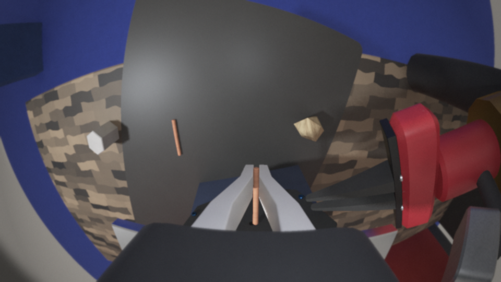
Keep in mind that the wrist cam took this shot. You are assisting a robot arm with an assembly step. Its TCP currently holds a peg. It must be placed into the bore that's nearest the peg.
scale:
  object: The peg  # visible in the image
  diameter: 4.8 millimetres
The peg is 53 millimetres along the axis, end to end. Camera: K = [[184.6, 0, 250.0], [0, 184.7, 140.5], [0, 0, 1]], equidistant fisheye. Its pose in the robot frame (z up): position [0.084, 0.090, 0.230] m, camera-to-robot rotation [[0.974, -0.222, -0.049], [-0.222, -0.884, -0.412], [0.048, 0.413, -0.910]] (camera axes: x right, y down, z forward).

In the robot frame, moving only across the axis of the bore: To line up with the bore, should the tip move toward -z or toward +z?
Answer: -z
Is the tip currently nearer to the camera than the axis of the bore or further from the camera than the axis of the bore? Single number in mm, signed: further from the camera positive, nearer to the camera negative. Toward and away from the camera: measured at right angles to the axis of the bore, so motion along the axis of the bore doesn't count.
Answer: -2.5
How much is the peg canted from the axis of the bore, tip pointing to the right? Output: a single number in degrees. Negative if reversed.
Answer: -13
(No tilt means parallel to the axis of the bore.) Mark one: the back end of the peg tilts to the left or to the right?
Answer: right
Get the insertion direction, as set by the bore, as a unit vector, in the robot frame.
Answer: [-0.04, -1.00, 0.00]
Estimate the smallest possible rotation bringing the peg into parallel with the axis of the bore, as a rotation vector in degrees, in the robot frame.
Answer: [13, 0, 11]
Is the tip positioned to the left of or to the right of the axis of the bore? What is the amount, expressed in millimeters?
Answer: 3.0 mm right
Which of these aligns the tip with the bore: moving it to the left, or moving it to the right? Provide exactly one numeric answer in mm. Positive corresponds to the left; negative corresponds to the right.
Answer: +3.0
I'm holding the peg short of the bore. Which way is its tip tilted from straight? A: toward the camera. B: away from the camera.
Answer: A
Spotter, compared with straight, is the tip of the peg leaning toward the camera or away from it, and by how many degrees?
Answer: Toward the camera, 12°
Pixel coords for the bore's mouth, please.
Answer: (251, 222)
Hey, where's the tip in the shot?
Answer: (255, 223)
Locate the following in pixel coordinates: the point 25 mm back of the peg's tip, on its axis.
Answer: (255, 199)
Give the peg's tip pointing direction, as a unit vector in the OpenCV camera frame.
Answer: [0.00, 0.98, 0.19]
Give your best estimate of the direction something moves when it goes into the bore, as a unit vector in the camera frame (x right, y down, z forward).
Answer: [0.19, 0.89, 0.41]
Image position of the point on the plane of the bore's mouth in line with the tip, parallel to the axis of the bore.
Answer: (255, 224)
